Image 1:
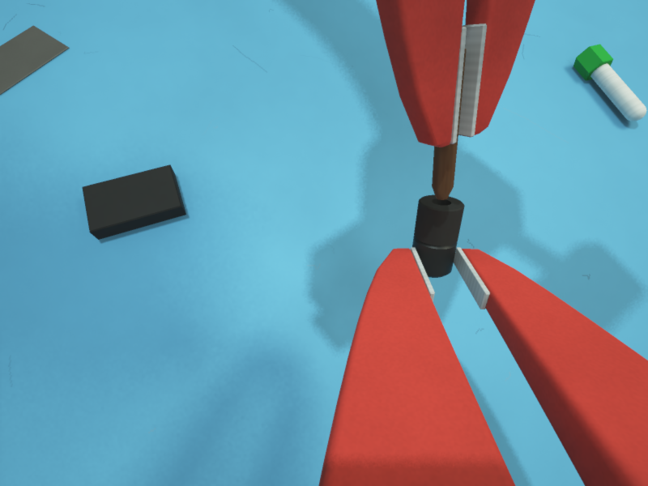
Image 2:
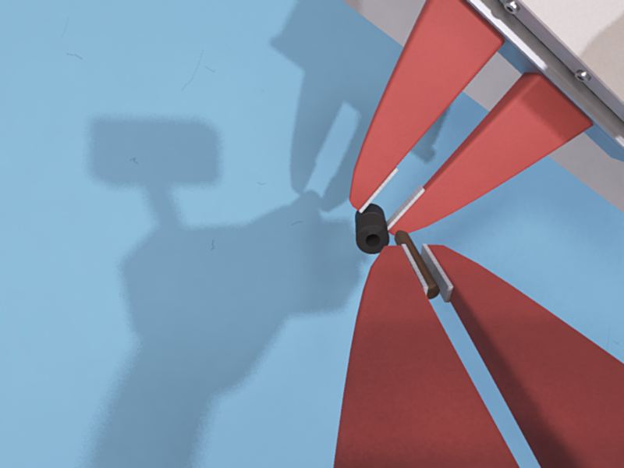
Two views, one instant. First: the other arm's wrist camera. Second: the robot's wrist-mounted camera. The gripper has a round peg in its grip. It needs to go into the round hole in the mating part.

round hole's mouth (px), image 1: (441, 201)
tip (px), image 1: (441, 197)
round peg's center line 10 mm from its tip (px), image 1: (444, 162)
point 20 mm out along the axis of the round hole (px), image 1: (452, 135)
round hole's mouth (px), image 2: (372, 240)
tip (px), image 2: (399, 233)
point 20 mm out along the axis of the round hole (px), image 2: (376, 267)
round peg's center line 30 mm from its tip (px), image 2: (423, 279)
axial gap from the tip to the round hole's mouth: 5.3 mm
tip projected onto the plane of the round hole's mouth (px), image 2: (397, 227)
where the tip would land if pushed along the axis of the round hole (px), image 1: (438, 215)
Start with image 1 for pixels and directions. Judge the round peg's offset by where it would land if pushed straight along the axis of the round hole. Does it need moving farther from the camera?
Yes.
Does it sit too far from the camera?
No.
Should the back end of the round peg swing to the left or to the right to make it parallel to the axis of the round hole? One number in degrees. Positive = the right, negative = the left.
5
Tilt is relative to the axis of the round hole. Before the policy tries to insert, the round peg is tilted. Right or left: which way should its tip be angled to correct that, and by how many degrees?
Left, 5 degrees
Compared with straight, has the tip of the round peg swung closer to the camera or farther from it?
farther
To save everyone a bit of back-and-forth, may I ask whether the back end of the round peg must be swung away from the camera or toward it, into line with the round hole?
Away
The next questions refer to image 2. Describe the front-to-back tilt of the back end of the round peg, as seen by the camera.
Leaning away from the camera
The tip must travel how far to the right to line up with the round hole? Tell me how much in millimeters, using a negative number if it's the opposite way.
-10.7
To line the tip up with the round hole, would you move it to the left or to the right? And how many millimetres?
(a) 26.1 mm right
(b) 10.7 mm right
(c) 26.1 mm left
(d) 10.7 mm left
d
